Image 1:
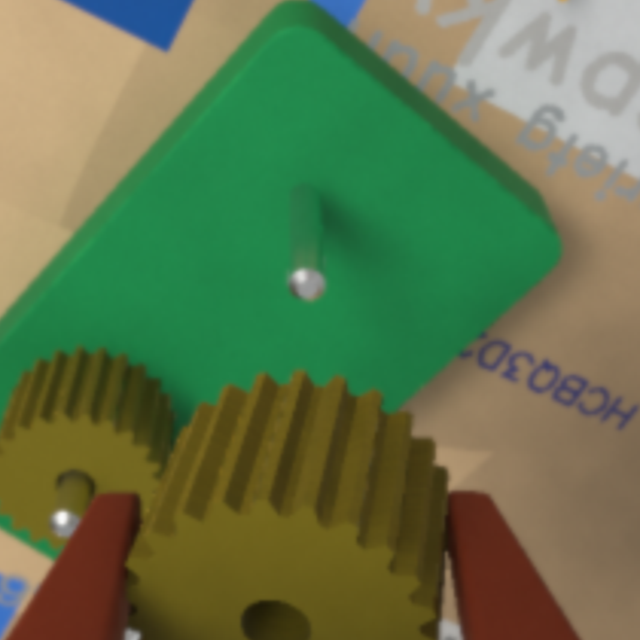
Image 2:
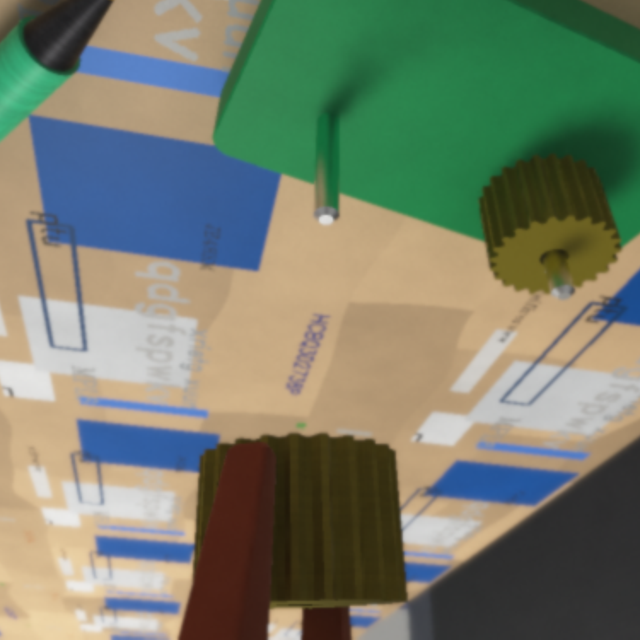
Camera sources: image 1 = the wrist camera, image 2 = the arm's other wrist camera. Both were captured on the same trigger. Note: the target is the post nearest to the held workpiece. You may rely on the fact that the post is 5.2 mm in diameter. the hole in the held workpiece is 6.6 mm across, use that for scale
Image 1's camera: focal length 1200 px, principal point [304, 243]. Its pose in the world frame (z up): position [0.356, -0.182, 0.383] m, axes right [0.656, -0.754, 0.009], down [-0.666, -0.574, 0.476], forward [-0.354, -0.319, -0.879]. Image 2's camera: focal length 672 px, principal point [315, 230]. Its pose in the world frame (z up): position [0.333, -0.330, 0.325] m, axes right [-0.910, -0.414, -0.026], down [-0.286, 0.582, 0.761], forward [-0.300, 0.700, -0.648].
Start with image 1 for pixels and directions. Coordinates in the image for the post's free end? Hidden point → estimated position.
[306, 289]

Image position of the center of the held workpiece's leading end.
[310, 487]

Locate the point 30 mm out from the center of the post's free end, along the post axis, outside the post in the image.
[309, 418]

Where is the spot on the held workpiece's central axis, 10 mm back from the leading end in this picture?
[293, 553]

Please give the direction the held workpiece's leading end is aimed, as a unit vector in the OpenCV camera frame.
[0.16, -0.47, 0.87]

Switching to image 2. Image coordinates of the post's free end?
[326, 219]

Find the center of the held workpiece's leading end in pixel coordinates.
[298, 457]

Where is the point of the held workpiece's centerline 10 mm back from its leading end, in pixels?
[299, 529]

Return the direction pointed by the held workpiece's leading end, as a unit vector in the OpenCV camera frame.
[-0.02, -0.86, 0.51]

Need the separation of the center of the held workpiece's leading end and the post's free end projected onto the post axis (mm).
47

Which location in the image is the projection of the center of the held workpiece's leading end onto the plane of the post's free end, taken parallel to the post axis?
[308, 223]

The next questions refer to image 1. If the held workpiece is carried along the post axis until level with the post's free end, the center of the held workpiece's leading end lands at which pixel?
[305, 266]

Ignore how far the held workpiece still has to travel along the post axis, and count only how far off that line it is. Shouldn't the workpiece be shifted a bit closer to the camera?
No

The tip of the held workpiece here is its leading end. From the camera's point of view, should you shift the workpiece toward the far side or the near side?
The far side

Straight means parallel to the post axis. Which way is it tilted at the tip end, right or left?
right

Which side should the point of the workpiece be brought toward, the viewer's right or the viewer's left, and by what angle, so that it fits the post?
The viewer's left, 10°

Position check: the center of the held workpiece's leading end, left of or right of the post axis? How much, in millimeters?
0 mm

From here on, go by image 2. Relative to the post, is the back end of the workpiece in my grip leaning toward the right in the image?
Yes

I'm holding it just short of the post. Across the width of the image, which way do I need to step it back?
To the right.

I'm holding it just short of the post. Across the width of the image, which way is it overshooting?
To the left.
